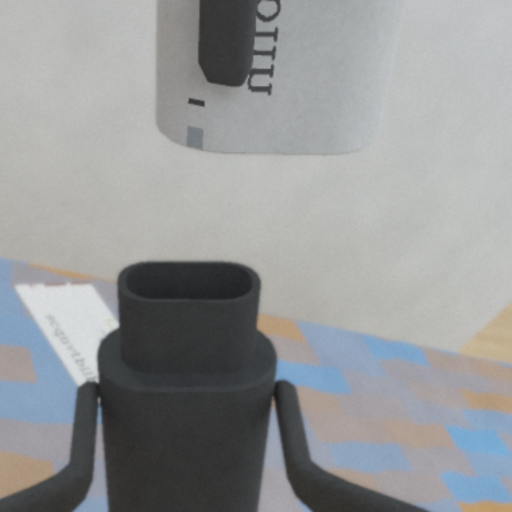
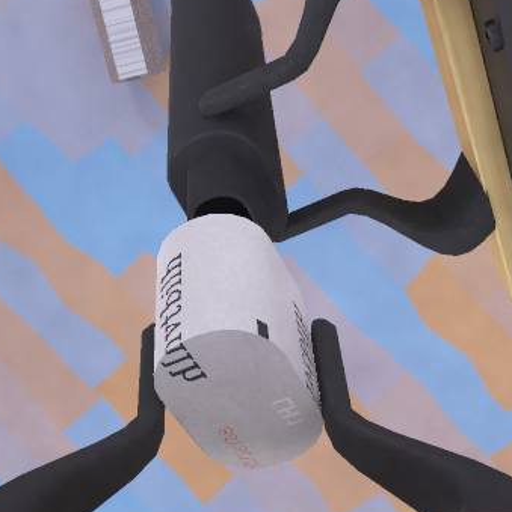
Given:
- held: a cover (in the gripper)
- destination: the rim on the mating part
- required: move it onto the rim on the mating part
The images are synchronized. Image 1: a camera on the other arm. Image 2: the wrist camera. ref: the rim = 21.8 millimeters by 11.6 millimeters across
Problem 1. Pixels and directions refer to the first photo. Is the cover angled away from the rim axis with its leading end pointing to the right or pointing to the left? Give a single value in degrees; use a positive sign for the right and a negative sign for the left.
-1

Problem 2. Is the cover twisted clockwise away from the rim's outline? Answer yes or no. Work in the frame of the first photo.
No

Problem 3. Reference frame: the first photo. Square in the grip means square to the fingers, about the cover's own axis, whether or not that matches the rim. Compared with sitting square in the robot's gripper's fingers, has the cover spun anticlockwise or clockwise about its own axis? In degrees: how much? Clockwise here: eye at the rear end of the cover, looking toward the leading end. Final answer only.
26 deg anticlockwise

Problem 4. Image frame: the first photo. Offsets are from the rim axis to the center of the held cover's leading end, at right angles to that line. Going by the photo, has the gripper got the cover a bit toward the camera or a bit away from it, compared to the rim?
A bit toward the camera, 2.2 mm.

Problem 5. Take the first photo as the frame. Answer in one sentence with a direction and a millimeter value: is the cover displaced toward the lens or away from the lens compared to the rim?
It is displaced 2.2 mm toward the lens.

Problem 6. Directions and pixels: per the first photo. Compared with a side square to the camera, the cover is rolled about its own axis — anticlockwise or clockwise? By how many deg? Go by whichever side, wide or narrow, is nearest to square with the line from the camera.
11 deg anticlockwise
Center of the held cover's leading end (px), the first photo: [266, 126]
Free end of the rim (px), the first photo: [189, 280]
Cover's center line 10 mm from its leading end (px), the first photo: [275, 41]
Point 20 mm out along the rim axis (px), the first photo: [193, 151]
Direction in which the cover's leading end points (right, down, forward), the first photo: [-0.05, 0.74, 0.67]
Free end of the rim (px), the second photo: [231, 238]
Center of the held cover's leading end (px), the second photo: [232, 285]
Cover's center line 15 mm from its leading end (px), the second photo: [237, 352]
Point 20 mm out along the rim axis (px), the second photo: [236, 310]
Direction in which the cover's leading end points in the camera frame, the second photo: [-0.06, -0.69, 0.72]
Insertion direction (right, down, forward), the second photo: [-0.06, -0.71, 0.70]
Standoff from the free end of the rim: 24.7 mm
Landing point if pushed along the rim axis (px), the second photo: [226, 195]
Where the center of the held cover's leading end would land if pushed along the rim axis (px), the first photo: [250, 292]

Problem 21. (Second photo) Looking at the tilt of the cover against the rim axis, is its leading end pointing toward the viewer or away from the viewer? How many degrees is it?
1 deg away
